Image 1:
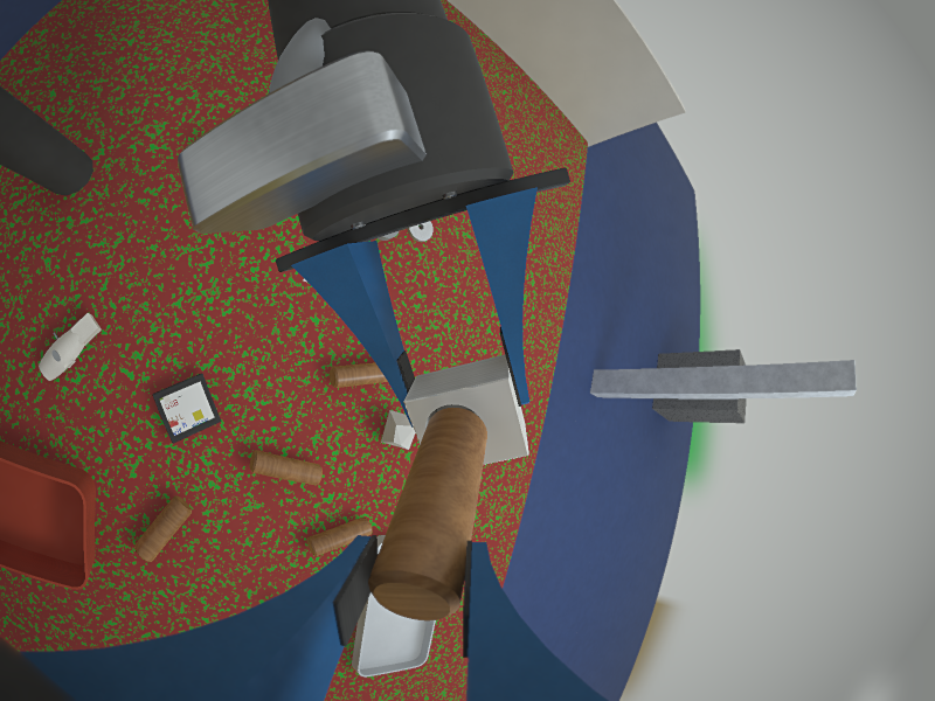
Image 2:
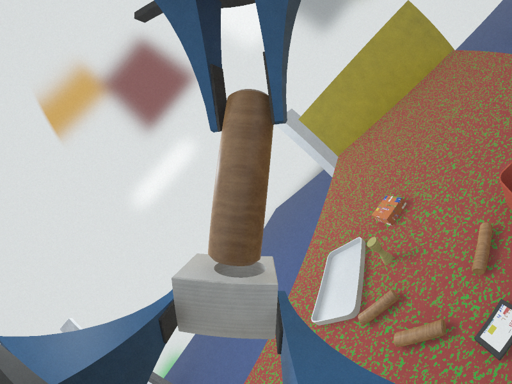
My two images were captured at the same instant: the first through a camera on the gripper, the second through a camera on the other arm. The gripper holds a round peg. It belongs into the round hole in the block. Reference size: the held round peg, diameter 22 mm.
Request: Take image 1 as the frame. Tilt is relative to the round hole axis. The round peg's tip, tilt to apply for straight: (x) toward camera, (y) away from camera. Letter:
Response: y
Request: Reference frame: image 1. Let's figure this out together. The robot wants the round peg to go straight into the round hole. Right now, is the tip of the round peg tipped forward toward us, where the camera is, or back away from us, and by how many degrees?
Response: Forward toward us, 6.2 degrees.
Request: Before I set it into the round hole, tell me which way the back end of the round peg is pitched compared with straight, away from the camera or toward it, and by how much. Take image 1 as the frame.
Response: Away from the camera by 6.2°
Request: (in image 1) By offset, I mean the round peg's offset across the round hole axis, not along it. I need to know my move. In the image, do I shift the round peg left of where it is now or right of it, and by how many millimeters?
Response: Left of it, 1.1 mm
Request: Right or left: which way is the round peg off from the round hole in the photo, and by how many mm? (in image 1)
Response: Right, 1.1 mm
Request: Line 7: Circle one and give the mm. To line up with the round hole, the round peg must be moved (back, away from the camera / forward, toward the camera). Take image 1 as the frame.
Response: Back, away from the camera, 3.2 mm
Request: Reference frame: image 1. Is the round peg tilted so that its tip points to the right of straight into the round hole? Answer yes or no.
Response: yes
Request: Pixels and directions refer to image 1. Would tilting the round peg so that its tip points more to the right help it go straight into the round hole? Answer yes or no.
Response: no
